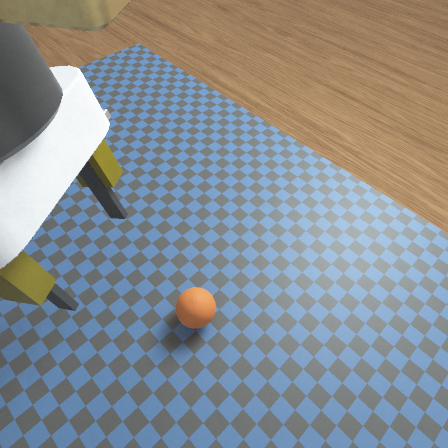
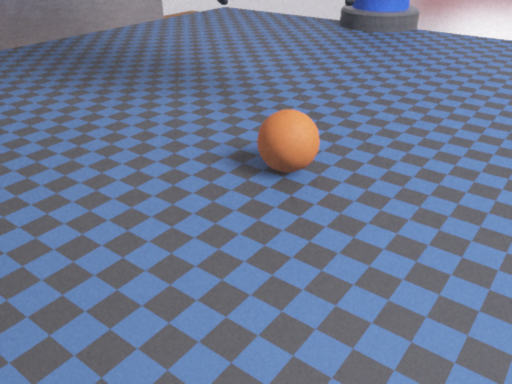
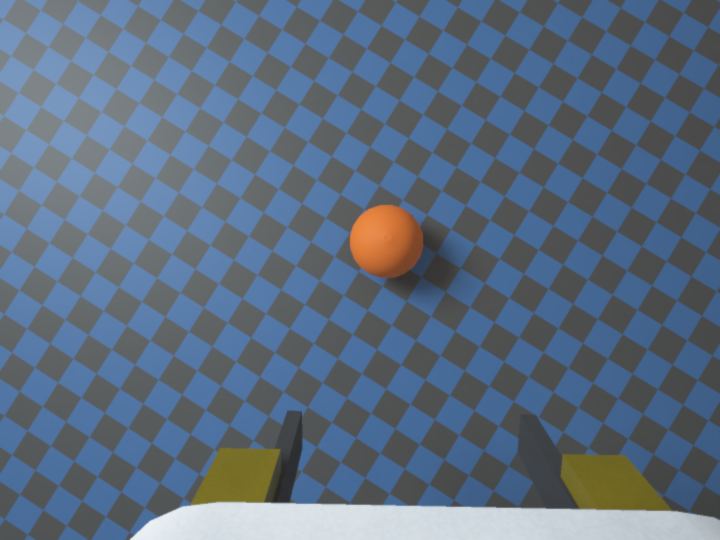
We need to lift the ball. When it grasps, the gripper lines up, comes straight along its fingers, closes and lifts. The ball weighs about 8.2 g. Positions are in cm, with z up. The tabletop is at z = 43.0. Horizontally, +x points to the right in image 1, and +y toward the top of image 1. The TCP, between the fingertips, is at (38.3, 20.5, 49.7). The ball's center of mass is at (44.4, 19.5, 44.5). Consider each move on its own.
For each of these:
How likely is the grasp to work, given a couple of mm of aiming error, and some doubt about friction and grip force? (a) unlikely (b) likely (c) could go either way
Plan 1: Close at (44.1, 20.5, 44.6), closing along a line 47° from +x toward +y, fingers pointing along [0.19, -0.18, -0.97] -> c
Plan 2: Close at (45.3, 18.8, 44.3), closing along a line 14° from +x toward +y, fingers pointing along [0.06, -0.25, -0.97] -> b
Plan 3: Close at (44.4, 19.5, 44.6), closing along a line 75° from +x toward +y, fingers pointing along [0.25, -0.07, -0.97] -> b
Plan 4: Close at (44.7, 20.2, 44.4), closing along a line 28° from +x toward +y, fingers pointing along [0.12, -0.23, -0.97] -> b
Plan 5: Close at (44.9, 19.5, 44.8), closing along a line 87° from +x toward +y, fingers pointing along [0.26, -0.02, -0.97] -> b
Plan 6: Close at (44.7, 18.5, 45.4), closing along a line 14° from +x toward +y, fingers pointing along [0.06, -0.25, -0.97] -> a
